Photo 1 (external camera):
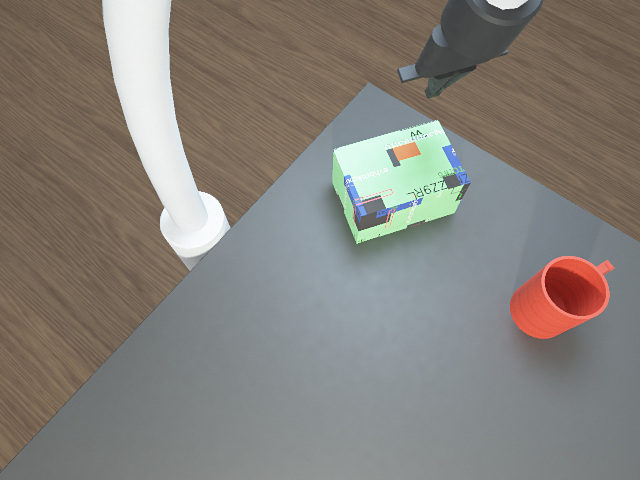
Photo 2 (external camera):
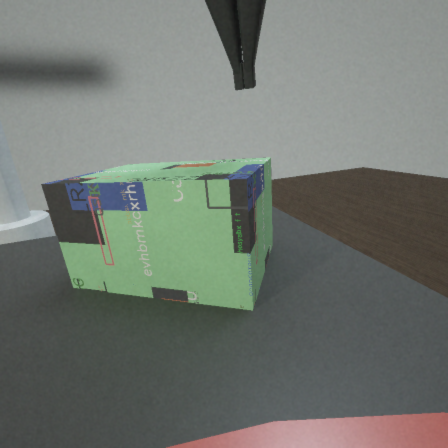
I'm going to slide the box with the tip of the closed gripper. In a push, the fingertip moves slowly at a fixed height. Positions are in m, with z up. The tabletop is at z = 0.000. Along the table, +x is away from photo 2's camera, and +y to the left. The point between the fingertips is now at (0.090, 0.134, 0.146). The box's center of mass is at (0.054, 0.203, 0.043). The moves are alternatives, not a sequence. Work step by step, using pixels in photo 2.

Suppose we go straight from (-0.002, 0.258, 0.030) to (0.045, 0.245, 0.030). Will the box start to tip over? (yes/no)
Center of mass: (176, 219)
Path: (86, 269) to (128, 241)
The push is 0.030 m up, and the edge of the base is 0.058 m past the center of mass.
Tipping takes table friction over about 1.9, and most tables have less.
Answer: no

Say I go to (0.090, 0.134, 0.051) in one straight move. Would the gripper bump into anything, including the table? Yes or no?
Path of the gripper's tip: (245, 88) to (250, 195)
Height above the table: 0.146 m to 0.051 m
After 0.058 m, a finger hits the box at (255, 158).
Answer: Yes

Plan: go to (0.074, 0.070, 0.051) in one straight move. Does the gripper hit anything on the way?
Path of the gripper's tip: (245, 88) to (322, 193)
Height above the table: 0.146 m to 0.051 m
Nothing is in the way.
Answer: No

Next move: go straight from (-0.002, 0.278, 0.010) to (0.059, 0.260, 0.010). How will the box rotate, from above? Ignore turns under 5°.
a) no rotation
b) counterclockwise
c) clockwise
Center of mass: (176, 219)
Path: (65, 295) to (121, 255)
Looking along the push, its line passes 0.056 m left of the center of mass.
Pushing on the left turns it clockwise.
Answer: c

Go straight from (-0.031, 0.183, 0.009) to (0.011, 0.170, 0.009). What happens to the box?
Center of mass: (176, 219)
Path: (193, 315) to (215, 277)
Looking along the push, its line passes 0.043 m right of the center of mass.
Pushing on the right turns it counterclockwise.
Answer: It slides, and turns counterclockwise by about 10° (seen from above).

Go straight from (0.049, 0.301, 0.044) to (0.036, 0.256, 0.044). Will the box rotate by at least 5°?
Center of mass: (176, 219)
Path: (61, 229) to (107, 231)
Looking along the push, its line passes 0.032 m right of the center of mass.
Pushing on the right turns it counterclockwise.
Answer: Yes
